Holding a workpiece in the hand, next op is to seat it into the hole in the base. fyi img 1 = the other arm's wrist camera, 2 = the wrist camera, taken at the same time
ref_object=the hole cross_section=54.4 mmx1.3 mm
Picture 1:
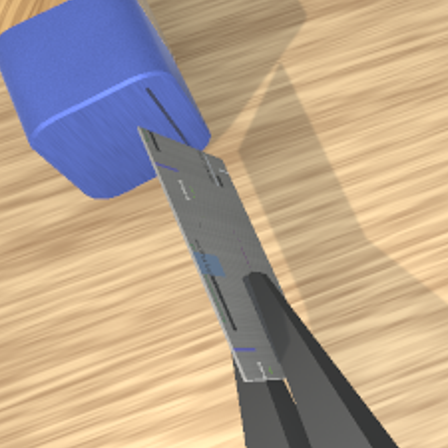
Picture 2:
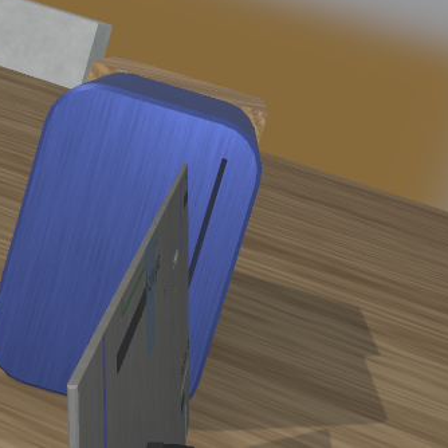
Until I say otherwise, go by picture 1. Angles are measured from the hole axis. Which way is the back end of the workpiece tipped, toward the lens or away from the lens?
Away from the lens
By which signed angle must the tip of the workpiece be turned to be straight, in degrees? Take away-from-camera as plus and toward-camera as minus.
+2°
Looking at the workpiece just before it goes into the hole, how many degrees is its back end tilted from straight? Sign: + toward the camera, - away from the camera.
-2°
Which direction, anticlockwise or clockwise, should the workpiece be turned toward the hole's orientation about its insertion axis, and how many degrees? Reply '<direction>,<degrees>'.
clockwise,16
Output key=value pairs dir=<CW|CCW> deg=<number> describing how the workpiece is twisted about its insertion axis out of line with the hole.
dir=CCW deg=16
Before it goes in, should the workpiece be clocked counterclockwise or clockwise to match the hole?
clockwise
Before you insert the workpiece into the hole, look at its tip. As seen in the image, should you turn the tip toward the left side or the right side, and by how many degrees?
The left side, 2 degrees
